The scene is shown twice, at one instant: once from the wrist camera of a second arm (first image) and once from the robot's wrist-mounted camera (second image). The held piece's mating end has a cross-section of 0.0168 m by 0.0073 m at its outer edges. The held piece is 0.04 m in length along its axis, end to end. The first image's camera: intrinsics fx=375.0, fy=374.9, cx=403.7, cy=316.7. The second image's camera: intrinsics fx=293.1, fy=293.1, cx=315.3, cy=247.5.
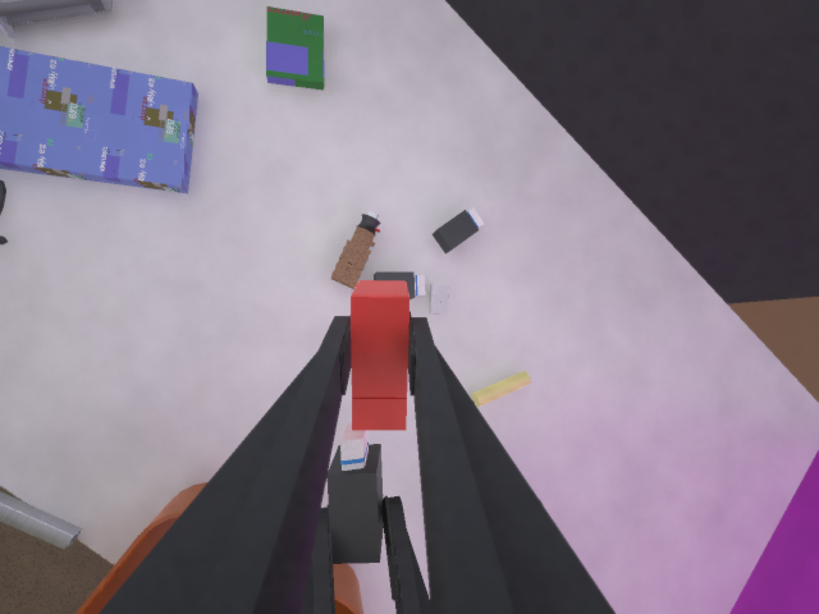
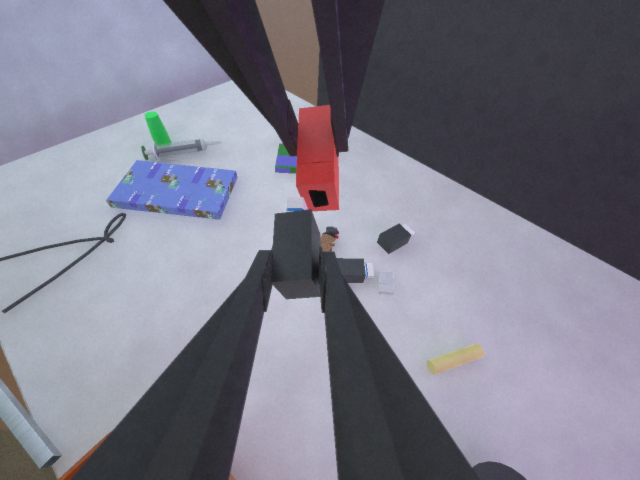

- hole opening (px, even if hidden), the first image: (380, 409)
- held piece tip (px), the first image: (354, 430)
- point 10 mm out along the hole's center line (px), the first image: (380, 434)
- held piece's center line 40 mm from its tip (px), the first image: (359, 540)
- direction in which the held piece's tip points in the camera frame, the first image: [-0.03, -0.99, -0.11]
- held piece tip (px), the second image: (299, 206)
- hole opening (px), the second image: (319, 198)
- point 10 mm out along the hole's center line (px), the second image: (318, 218)
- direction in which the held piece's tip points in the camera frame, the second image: [-0.01, -0.88, 0.47]
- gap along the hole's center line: 6 mm
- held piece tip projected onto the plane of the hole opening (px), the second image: (299, 195)
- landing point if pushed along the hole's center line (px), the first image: (354, 415)

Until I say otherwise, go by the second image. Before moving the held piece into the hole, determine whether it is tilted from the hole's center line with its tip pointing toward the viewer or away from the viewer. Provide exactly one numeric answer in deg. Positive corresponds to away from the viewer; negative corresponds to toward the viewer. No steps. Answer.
+9

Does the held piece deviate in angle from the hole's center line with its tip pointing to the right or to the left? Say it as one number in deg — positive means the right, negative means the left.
-1

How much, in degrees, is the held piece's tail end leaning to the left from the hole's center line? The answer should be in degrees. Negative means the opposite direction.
-1

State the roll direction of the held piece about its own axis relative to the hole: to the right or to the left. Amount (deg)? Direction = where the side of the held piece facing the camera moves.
left, 2 degrees

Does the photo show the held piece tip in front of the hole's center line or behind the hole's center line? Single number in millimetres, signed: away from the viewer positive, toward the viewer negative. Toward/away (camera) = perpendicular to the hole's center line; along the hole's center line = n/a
-3

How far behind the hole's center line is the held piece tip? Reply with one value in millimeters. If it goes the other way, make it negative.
-3

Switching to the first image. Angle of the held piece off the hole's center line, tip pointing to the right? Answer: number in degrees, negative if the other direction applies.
-2

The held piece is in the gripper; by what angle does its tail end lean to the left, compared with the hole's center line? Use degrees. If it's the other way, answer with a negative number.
-2
